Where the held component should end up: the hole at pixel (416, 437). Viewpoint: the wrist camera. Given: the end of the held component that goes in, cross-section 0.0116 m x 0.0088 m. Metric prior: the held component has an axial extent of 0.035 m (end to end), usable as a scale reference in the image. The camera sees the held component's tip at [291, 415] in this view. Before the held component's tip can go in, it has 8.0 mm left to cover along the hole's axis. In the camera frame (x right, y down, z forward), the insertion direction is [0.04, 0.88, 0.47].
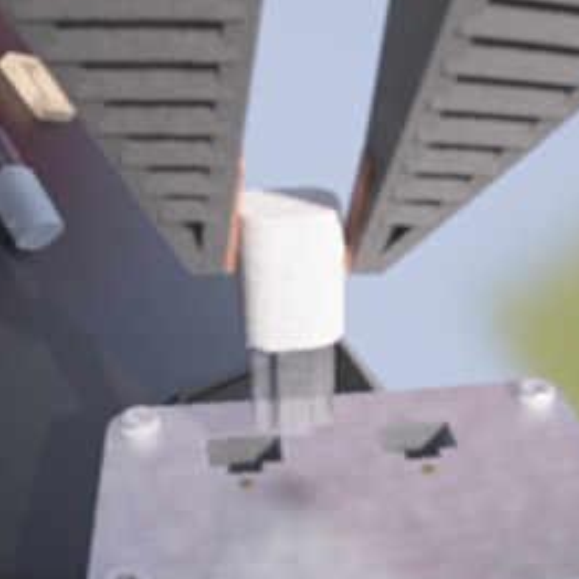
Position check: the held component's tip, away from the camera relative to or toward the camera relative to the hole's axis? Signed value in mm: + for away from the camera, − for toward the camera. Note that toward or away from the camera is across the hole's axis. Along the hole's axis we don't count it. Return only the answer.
-6.3
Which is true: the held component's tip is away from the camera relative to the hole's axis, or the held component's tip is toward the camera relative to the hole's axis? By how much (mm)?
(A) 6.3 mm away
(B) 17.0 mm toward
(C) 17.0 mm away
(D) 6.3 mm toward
D
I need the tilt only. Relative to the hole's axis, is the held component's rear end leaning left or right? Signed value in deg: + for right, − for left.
0
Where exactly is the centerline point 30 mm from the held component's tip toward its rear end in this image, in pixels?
[287, 234]
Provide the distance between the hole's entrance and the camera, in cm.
14.0 cm
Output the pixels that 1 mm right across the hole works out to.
6.0
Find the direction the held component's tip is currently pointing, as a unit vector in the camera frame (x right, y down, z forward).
[0.04, 0.88, 0.47]
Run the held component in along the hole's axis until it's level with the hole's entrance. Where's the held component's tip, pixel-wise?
[292, 456]
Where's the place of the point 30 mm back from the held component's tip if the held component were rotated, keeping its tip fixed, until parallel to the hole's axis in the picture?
[287, 234]
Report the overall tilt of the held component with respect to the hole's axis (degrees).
0°
